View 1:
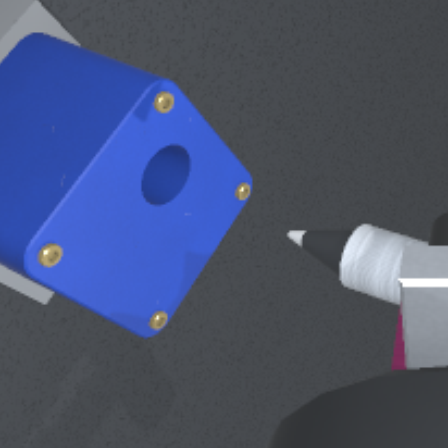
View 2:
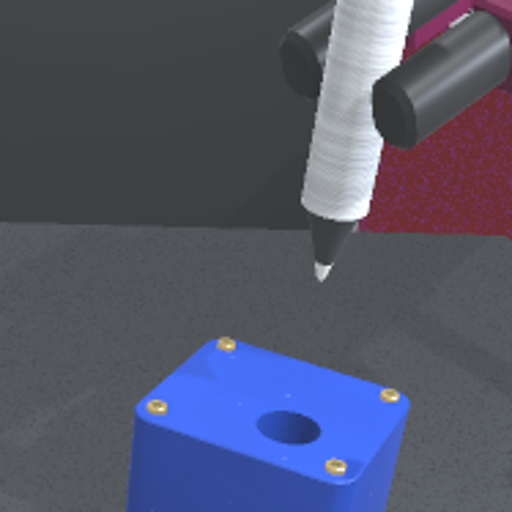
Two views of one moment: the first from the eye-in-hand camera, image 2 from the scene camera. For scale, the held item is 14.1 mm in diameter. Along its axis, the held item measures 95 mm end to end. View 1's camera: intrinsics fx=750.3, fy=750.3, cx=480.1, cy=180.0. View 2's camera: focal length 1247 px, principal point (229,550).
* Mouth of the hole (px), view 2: (288,427)
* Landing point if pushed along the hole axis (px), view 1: (161,179)
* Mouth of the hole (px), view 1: (166,175)
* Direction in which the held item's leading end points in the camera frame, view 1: [-0.92, -0.25, 0.30]
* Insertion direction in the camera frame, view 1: [-0.90, -0.33, 0.30]
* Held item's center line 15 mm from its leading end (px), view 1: (348,252)

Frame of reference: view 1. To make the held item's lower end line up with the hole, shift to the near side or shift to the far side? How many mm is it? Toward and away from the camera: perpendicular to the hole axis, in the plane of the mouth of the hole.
1.1 mm to the far side

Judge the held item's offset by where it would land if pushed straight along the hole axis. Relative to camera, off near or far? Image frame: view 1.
Near
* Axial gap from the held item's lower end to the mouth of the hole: 37.1 mm
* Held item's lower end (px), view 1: (289,233)
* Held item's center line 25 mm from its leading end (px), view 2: (341,169)

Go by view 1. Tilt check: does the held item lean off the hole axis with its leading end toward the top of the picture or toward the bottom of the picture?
Down
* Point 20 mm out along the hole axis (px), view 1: (233,203)
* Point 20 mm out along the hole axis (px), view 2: (302,351)
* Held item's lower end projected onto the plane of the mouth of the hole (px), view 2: (294,425)
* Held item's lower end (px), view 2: (320,278)

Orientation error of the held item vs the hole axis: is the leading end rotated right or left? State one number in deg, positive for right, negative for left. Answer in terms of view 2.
-1
